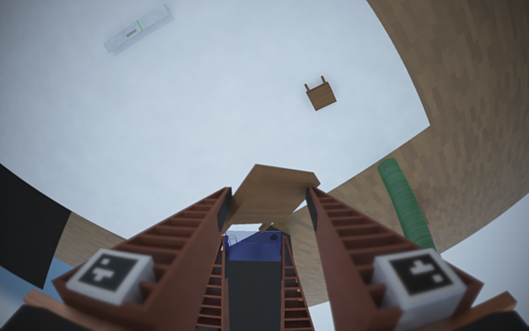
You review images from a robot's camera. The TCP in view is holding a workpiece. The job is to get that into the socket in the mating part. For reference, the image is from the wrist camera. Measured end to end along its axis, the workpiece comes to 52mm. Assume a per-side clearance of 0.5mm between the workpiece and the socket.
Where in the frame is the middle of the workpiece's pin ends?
(241, 231)

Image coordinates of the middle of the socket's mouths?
(252, 236)

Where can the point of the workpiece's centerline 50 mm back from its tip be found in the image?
(289, 177)

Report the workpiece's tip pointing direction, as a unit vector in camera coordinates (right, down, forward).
[-0.51, 0.69, 0.52]

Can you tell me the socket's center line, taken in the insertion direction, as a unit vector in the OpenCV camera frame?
[0.03, 0.77, 0.64]

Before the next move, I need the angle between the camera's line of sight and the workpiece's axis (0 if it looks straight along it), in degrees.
43 degrees

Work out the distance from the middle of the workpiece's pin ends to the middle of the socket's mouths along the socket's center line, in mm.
18.1 mm

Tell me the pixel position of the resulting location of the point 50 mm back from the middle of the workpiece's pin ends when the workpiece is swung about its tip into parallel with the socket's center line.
(231, 168)

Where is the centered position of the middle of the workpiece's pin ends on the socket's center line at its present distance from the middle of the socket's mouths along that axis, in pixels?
(250, 221)

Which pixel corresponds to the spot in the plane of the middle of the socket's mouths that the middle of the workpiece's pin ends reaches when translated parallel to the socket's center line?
(244, 246)

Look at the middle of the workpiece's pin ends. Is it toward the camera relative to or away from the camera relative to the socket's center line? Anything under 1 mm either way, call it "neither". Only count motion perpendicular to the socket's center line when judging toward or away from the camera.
Toward

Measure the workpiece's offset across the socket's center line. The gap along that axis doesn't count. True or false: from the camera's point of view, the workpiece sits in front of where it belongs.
True

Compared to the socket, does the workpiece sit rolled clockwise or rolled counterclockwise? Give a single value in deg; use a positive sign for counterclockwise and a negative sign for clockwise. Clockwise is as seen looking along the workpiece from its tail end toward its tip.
+26

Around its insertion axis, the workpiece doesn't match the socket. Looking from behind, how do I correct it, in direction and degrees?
Clockwise by 26°

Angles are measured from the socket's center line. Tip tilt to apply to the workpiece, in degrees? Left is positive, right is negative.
-32°

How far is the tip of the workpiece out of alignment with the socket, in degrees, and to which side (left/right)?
32 degrees, left

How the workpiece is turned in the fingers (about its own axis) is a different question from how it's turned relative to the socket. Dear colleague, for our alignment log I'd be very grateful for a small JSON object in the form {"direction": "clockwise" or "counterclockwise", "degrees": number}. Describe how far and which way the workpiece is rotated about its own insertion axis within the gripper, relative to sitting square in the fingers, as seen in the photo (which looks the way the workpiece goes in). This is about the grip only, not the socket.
{"direction": "counterclockwise", "degrees": 27}
